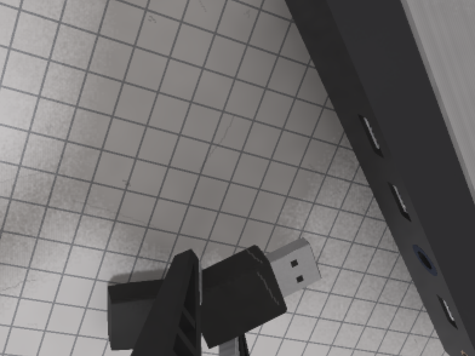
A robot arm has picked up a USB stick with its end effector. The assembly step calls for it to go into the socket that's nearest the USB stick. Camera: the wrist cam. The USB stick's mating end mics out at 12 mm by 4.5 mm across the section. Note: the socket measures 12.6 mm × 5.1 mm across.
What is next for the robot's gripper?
Tilt the USB stick's rear end 6 deg down in the image and 5 deg farther from the camera, pivoting on its tip. Then guide it straight in.

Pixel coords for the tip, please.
(312, 257)

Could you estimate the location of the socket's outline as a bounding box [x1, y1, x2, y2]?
[386, 180, 412, 223]

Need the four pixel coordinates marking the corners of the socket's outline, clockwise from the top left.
(386, 180), (396, 187), (412, 223), (401, 215)

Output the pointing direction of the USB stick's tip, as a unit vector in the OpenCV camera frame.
[0.90, -0.42, 0.11]

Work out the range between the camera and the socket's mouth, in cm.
17.1 cm

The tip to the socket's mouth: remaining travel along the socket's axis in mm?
27.6 mm

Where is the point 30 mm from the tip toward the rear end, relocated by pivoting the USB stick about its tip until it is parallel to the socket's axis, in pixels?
(217, 319)

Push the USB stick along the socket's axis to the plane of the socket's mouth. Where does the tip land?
(399, 201)

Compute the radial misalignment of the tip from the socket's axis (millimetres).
0.0 mm
